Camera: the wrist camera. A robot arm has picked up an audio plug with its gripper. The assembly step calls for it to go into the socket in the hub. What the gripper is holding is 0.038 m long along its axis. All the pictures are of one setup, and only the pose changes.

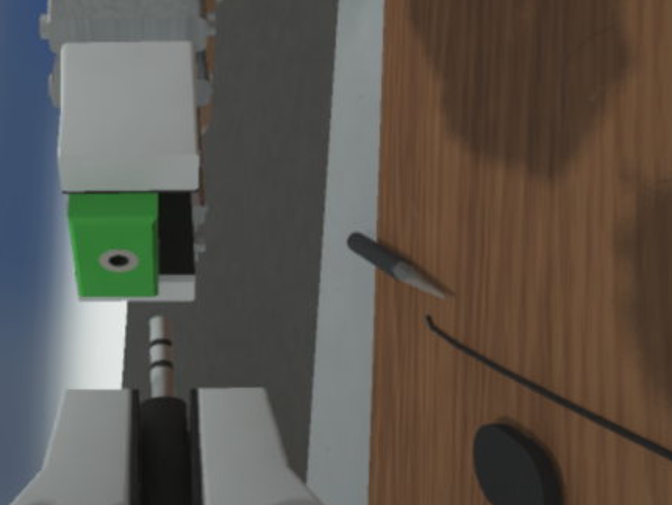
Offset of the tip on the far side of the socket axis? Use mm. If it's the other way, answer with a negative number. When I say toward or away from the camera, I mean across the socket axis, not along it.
-4.0
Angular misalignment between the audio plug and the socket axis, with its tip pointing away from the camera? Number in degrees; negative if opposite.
-2
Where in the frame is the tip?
(160, 318)

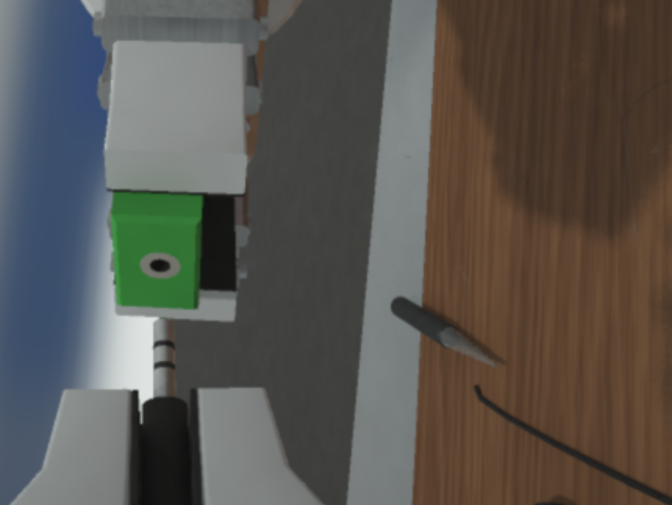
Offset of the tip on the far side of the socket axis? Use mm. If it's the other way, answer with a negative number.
-0.2
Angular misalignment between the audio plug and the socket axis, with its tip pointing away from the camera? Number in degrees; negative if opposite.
-5
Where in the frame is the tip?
(163, 321)

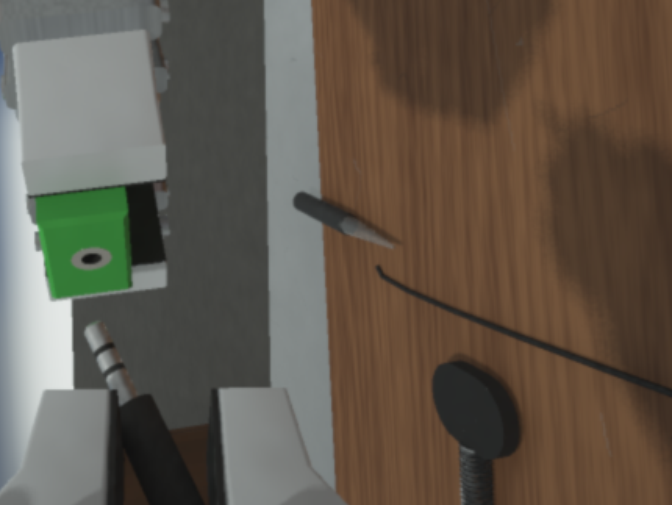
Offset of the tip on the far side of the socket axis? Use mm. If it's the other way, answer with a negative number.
-2.9
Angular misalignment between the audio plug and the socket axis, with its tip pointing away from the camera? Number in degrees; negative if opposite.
-5
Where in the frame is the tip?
(92, 325)

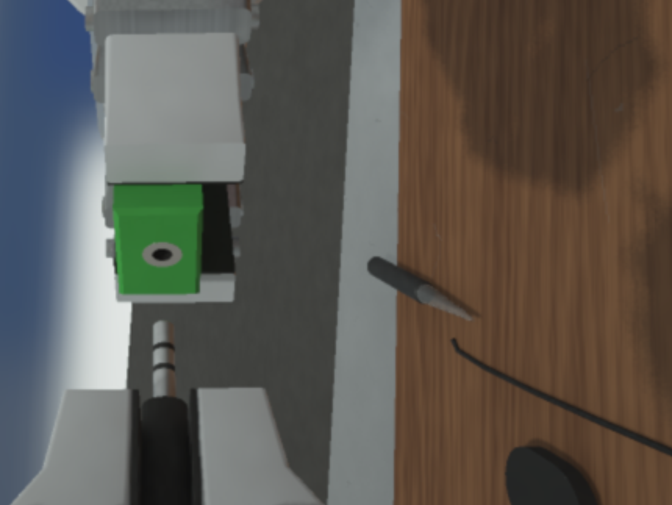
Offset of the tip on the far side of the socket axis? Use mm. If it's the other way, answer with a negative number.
0.0
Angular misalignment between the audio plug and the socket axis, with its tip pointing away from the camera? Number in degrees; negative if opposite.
0
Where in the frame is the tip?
(163, 324)

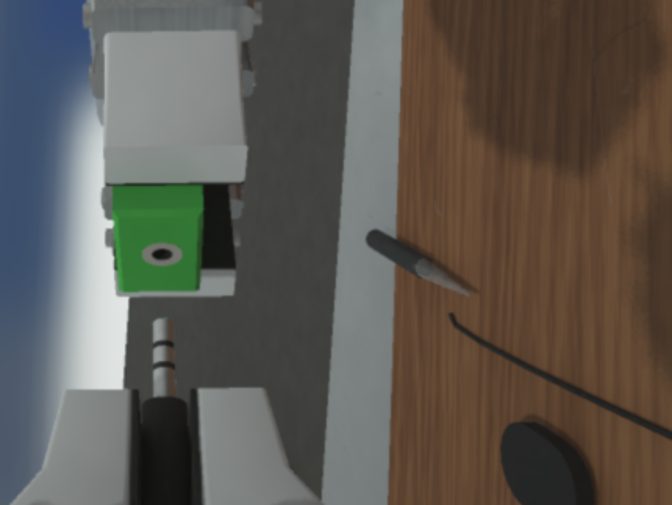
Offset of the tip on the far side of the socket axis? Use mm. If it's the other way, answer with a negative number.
0.0
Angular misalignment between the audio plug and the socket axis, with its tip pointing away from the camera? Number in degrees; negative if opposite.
0
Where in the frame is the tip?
(163, 321)

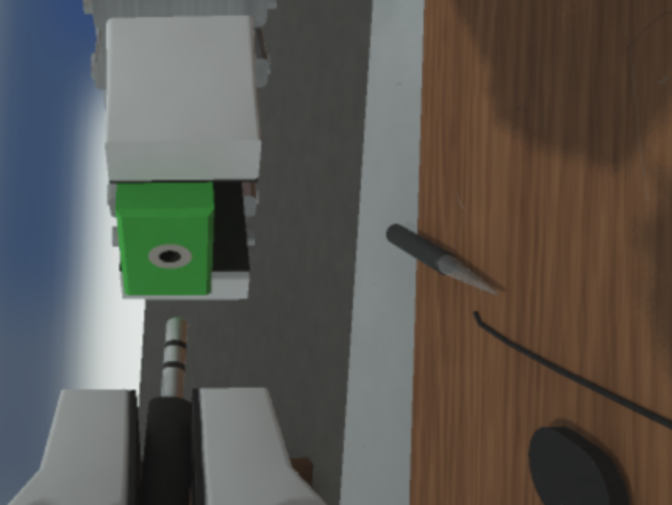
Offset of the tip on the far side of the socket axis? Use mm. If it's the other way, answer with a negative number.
7.9
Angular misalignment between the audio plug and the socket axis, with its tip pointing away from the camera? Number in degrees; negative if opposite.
0
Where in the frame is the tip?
(177, 320)

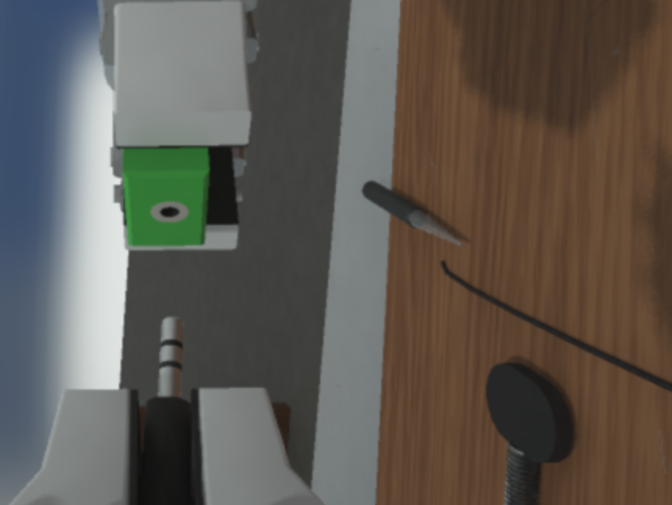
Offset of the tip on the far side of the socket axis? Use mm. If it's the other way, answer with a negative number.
-3.4
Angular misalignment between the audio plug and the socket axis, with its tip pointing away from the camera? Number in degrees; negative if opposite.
2
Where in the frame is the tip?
(172, 319)
